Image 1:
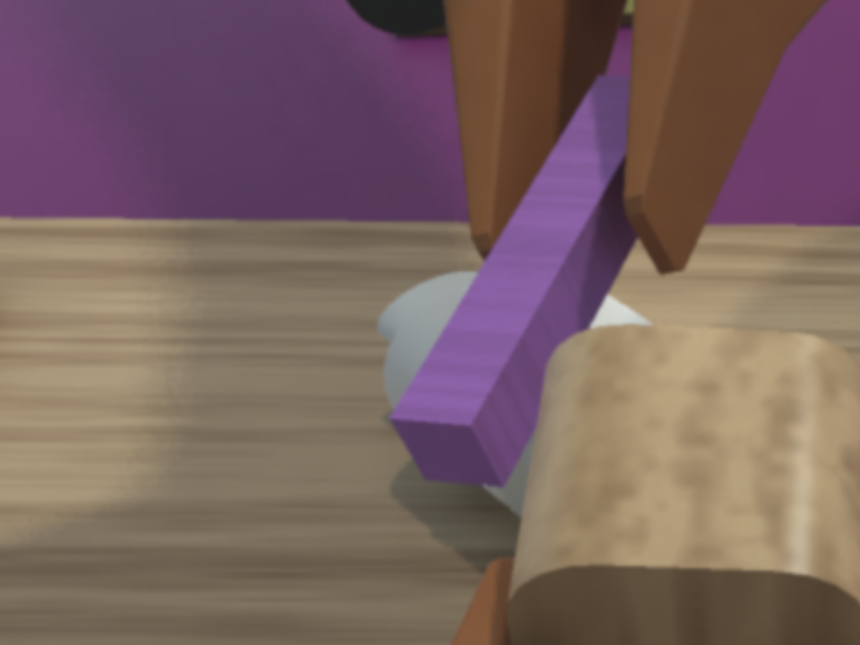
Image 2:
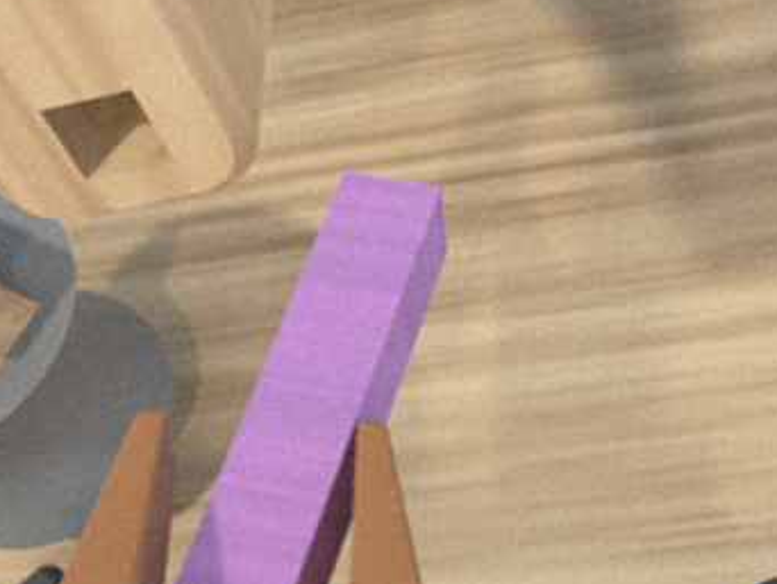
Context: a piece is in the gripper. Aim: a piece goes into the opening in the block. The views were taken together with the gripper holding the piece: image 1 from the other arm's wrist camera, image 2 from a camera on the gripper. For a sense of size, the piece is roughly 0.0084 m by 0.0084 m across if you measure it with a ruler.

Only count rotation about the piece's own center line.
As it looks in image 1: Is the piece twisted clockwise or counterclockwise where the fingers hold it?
Clockwise
